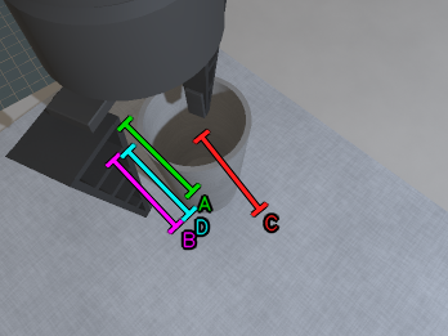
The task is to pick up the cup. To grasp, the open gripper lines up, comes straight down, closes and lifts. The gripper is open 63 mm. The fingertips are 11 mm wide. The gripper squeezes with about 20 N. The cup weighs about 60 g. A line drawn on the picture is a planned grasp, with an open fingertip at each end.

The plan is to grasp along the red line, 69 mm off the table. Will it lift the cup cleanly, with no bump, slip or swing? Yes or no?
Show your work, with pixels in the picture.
Open fingertips: (201, 136) and (259, 209)
Way in: clear.
The fingers overlap it by 26 mm from their tips.
Width at the pads: 7 mm
Once gripped, the pads press on it about 5° from head-on.
Weight: about 60 g
Center of mass: (201, 156), 32 mm horizontally from the middle of where it's gripped
The pads can hold that.
Answer: Yes
